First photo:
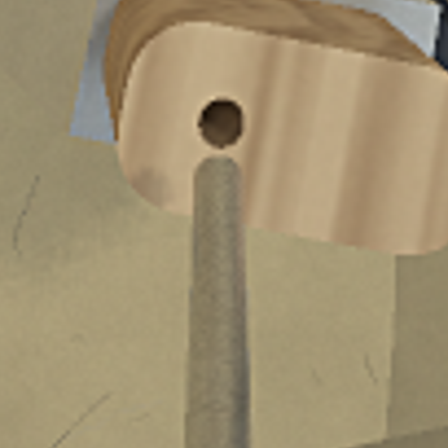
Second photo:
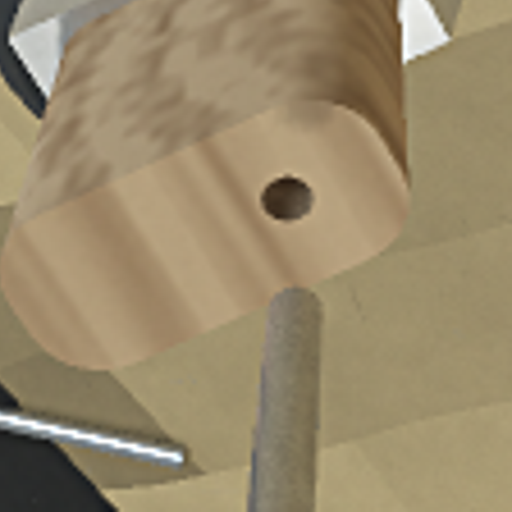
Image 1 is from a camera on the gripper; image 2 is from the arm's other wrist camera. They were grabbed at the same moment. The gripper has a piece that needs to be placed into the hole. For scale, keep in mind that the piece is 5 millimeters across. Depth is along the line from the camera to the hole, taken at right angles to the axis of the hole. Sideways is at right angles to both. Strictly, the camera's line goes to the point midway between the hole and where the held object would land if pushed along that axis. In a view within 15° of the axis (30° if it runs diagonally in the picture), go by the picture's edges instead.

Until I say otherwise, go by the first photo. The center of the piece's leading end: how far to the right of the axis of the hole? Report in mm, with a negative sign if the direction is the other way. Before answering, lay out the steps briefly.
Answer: Tip at [218, 179], hole at [221, 123]
Gap along the axis ≈ 15.4 mm
Pushed straight in, it lands at [199, 131]
Its miss has a component of 23.9 px left
Scale that way ≈ 9.11 px/mm
Offset = 23.9 / 9.11 = 2.6 mm
So: -2.6

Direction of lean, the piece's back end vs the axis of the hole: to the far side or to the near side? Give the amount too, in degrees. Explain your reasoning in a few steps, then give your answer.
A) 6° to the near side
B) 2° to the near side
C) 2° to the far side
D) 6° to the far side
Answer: Tip at [218, 179]
30 mm back along its center line: [218, 384]
If it were straight, that would be at [271, 311]
The difference has a component of 42.0 px to the far side
At about 13.6 px/mm, that's 42.0 / 13.6 = 3.1 mm
Its back end leans asin(3.1 / 30) = 6° that way, so its tip points to the near side
So: D

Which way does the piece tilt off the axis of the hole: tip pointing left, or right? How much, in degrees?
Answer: right, 11°
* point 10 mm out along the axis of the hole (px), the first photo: [235, 152]
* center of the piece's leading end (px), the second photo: [295, 314]
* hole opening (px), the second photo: [287, 199]
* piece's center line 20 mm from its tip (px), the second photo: [282, 494]
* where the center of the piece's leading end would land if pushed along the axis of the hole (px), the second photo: [302, 180]
